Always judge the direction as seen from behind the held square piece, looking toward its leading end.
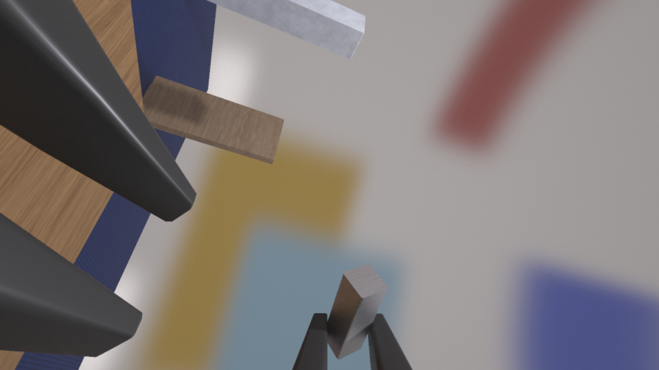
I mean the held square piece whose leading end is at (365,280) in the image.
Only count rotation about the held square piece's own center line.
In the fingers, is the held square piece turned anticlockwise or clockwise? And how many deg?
Clockwise, 31 degrees
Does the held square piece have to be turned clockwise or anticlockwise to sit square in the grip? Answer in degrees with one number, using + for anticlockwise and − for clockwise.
31
